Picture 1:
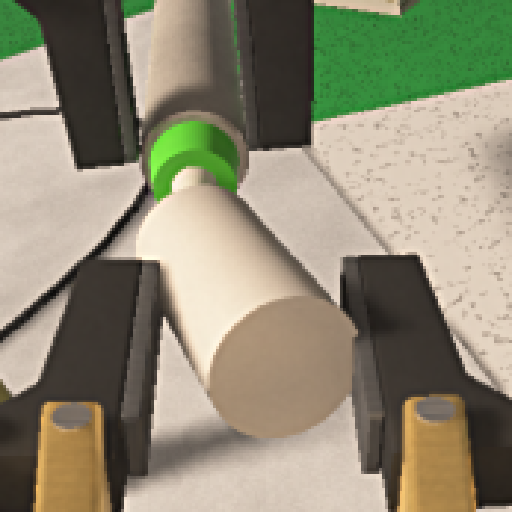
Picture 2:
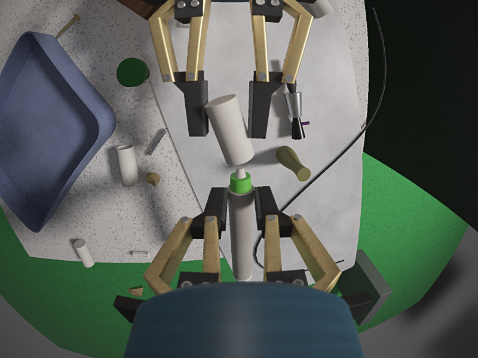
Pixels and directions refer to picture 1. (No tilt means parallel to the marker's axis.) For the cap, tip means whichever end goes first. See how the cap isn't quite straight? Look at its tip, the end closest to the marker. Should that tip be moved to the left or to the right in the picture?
Right

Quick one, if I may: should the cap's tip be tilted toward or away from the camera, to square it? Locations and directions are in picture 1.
Toward

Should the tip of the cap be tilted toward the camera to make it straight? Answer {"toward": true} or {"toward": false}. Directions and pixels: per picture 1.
{"toward": true}

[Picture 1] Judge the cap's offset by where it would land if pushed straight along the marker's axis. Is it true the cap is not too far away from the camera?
No
